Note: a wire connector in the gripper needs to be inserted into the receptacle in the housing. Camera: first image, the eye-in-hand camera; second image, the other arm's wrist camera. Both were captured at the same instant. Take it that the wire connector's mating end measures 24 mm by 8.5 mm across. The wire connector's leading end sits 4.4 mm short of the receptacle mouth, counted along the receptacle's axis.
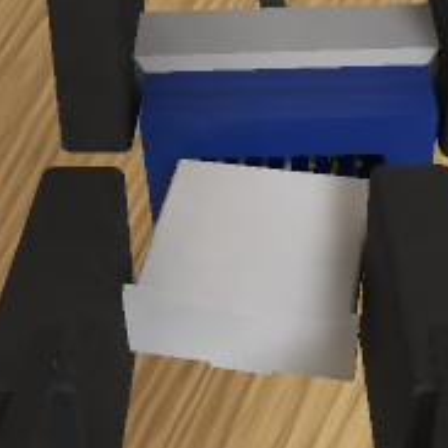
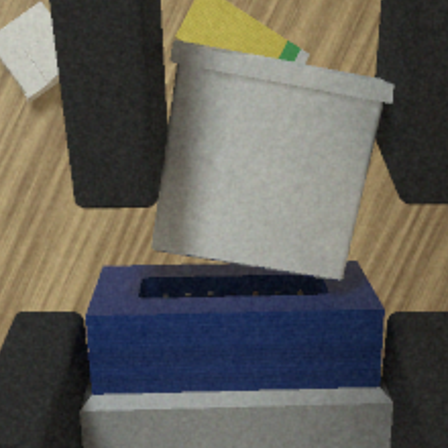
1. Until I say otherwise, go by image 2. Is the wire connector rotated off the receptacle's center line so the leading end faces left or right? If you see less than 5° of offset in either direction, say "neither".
Left
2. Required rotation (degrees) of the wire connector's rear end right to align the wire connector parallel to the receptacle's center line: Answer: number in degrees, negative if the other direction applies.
-11
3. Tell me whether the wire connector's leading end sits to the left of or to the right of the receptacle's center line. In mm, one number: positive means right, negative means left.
2
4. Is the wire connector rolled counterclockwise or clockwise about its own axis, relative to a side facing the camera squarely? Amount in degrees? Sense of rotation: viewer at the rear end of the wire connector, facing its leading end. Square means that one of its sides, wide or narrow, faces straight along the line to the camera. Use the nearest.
Counterclockwise, 5°
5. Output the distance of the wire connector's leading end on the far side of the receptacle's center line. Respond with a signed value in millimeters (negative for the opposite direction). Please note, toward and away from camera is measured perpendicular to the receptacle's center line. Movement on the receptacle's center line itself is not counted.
-2
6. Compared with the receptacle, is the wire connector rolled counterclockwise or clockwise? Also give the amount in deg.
Clockwise, 1°
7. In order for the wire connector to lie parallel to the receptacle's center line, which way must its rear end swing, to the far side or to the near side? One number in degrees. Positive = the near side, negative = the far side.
1
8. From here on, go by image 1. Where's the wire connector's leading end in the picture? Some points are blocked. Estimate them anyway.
(275,193)
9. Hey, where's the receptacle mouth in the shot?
(288,182)
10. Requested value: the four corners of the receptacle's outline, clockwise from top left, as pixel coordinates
(190,158), (386,153), (382,206), (195,210)
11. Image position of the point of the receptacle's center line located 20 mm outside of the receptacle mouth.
(292,298)
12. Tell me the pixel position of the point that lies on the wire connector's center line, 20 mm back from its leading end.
(244,314)
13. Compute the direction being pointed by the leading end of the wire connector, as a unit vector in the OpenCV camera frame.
[0.20, -0.70, 0.69]
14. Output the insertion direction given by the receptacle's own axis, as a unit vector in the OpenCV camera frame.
[0.01, -0.70, 0.71]
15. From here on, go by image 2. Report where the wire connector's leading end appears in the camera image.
(246,257)
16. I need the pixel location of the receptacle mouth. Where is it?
(233,285)
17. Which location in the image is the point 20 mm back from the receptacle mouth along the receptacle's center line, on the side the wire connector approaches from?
(230,128)
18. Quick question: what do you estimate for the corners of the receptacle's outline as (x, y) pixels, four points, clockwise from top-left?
(142,277), (321,273), (329,294), (137,298)
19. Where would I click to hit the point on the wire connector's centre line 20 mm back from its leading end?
(276,94)
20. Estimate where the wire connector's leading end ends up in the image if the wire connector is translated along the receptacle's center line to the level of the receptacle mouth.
(247,290)
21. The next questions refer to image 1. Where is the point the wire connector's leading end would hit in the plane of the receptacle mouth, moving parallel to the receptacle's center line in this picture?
(274,170)
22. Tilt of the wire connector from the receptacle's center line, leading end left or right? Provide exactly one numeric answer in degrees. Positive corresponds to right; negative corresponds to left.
11
